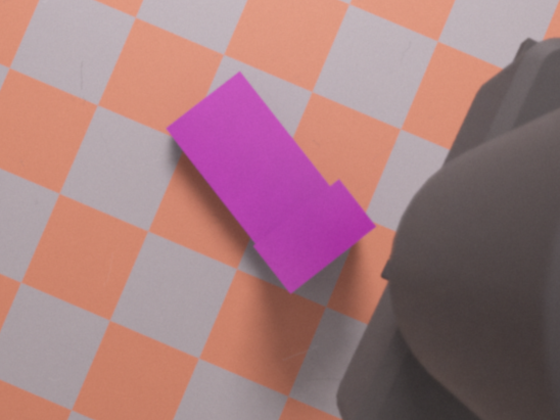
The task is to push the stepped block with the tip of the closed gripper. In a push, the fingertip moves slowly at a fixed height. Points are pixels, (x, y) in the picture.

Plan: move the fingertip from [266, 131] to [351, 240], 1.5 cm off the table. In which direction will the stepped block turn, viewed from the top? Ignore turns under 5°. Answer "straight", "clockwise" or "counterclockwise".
clockwise
